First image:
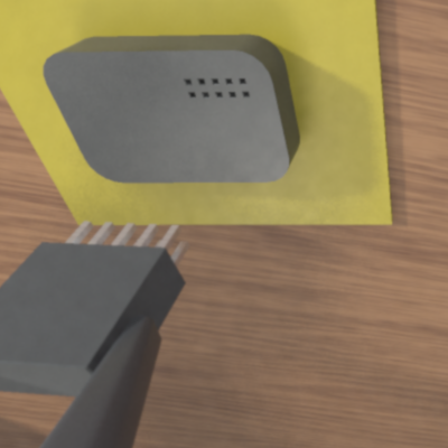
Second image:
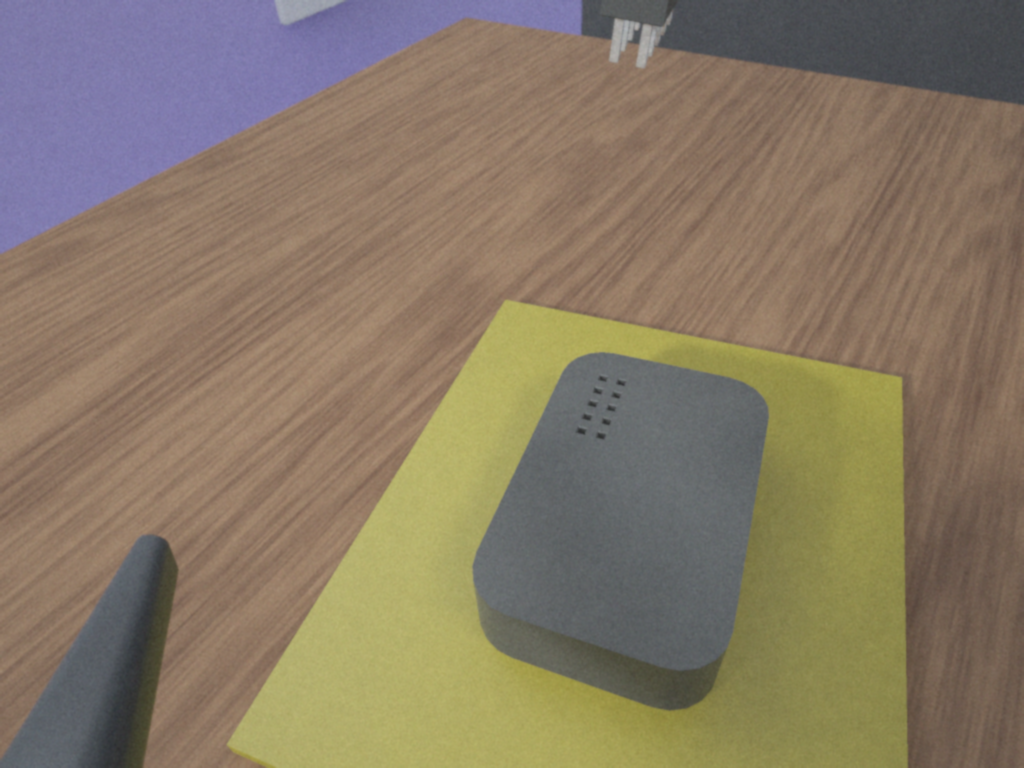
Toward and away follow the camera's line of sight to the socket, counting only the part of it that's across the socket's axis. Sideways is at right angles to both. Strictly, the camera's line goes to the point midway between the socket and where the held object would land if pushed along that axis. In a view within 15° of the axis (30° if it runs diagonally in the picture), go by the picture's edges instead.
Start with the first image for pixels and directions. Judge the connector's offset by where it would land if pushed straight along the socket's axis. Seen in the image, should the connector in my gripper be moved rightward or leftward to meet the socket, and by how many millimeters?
Leftward, 10 mm
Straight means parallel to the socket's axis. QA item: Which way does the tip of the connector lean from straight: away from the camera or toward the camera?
The tip leans 7° toward the camera.
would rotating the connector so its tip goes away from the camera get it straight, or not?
yes
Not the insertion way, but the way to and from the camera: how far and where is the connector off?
11 mm too close to the camera
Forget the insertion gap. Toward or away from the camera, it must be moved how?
Away from the camera
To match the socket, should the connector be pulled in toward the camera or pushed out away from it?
Pushed out
